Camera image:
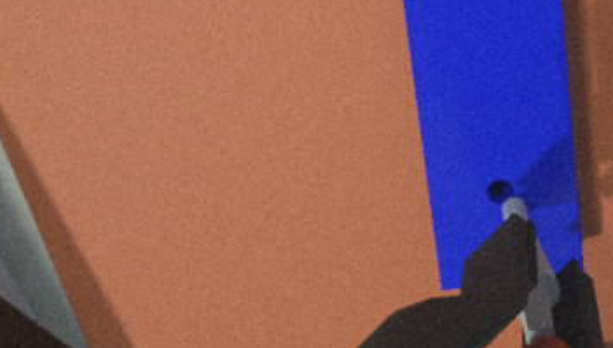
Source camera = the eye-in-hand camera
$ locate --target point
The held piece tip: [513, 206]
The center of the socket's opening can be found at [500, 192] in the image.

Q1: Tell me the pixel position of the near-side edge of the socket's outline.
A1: [499, 180]
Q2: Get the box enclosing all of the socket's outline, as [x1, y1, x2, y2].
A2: [487, 180, 514, 204]
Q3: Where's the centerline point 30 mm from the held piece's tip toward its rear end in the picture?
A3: [540, 334]
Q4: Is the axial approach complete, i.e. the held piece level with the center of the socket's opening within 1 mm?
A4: Yes
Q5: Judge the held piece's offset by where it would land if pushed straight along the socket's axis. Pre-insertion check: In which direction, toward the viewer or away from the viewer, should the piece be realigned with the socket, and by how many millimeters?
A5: Toward the viewer, 2.9 mm
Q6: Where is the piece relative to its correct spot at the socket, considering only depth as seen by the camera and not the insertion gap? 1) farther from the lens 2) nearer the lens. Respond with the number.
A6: 1
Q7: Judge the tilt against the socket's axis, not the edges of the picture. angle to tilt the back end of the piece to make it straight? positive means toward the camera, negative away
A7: +5°
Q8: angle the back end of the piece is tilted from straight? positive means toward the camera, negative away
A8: -5°
